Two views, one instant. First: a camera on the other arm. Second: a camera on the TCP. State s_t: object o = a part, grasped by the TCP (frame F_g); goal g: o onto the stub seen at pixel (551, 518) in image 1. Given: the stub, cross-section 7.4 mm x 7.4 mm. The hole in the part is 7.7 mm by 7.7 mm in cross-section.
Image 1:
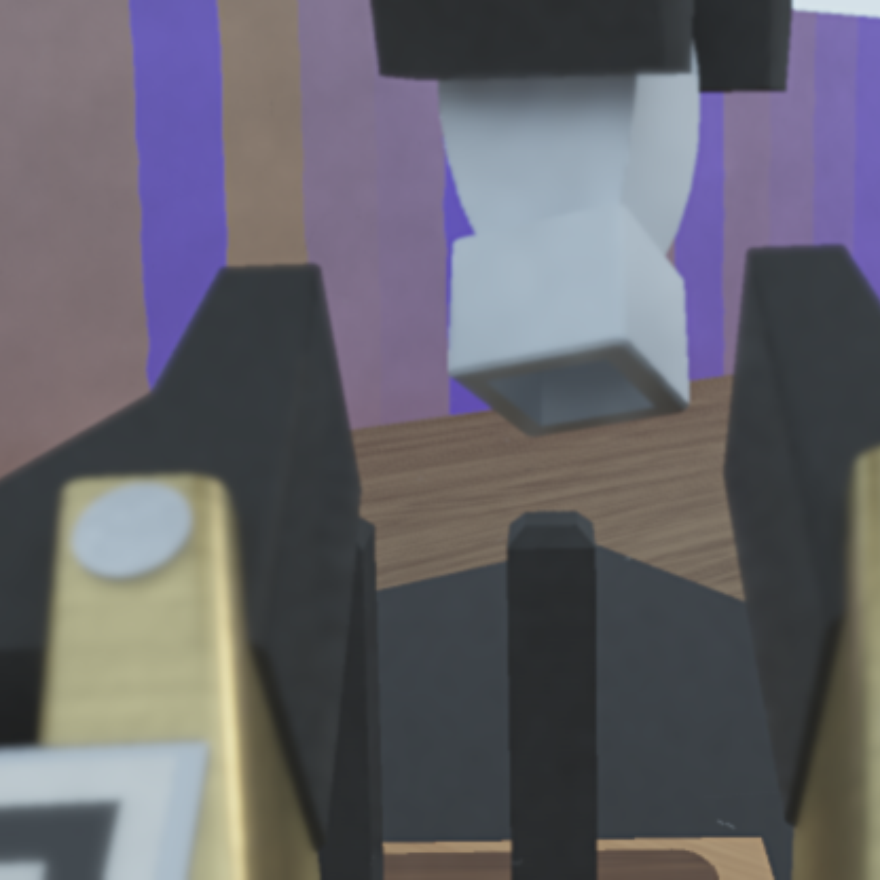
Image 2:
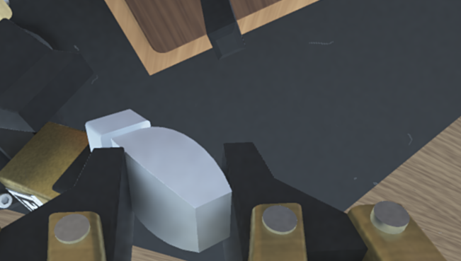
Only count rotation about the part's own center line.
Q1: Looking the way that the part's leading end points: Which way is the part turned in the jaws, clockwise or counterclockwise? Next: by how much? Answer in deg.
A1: counterclockwise, 4 degrees
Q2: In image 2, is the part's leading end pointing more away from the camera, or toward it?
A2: away
